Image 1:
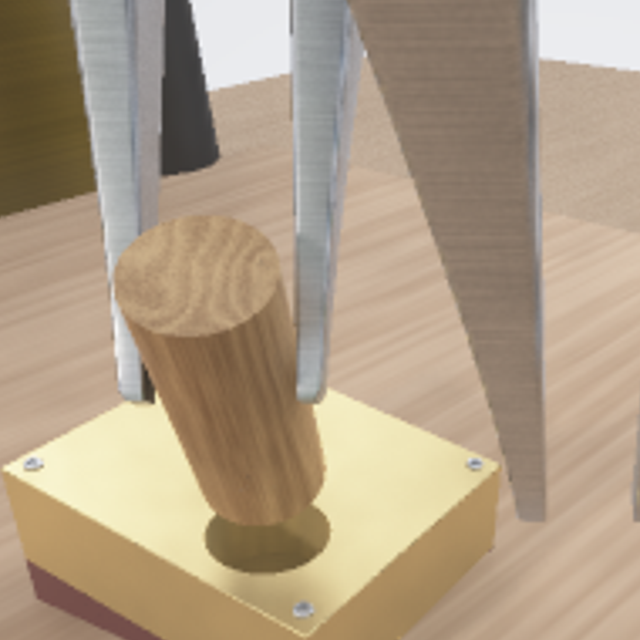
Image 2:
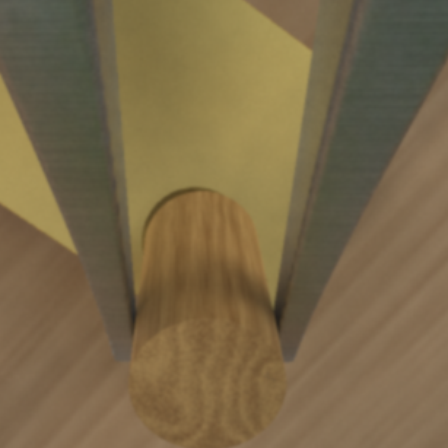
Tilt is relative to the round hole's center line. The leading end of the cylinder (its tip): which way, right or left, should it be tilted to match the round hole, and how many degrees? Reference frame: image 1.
Left, 8°
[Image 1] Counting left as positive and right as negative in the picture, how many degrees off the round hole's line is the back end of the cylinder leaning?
8°
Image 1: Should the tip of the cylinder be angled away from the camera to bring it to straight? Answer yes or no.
no
